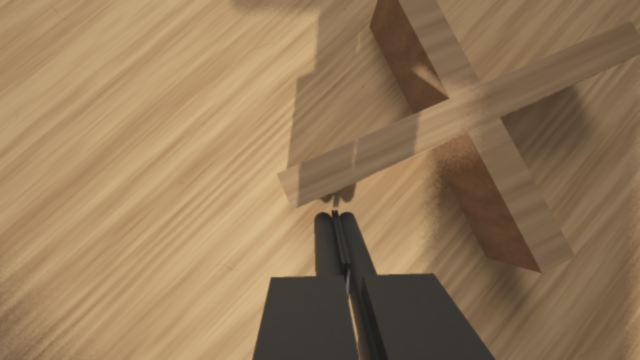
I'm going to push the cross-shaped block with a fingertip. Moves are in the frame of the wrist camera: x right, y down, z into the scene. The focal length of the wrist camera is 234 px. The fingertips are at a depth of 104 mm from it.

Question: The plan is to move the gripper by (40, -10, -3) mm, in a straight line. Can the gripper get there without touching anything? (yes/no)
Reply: yes
